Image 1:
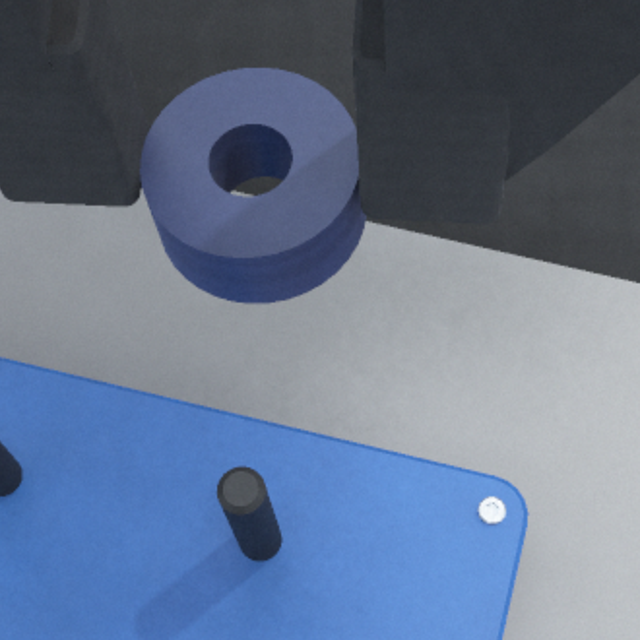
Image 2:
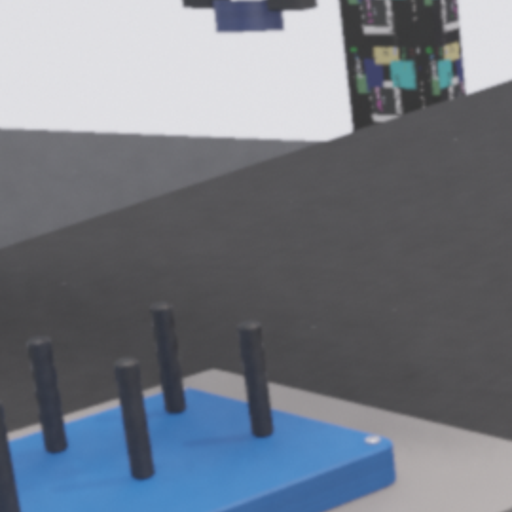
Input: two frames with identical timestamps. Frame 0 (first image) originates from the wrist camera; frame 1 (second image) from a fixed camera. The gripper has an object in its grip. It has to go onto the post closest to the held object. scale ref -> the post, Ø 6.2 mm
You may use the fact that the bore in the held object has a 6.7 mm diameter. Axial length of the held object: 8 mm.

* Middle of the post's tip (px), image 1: [240, 488]
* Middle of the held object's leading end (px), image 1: [262, 211]
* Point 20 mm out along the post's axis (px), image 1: [224, 448]
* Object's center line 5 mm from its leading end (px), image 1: [255, 180]
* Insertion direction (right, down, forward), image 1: [0.00, 0.36, 0.93]
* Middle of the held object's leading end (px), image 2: [250, 32]
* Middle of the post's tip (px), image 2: [248, 323]
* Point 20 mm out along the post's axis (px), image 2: [239, 251]
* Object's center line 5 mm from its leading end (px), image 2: [248, 12]
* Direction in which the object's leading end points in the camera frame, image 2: [0.04, 0.97, 0.22]
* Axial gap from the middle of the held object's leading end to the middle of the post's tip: 77.5 mm
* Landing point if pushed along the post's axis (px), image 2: [286, 320]
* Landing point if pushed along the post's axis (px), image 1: [310, 450]
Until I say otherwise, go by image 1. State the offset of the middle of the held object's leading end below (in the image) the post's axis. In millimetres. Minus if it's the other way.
-5.0
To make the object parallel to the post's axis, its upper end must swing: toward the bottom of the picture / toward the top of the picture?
Down
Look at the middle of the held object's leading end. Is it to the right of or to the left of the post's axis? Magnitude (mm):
Right, 8.7 mm
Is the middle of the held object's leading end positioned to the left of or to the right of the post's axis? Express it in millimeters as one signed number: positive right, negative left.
8.7
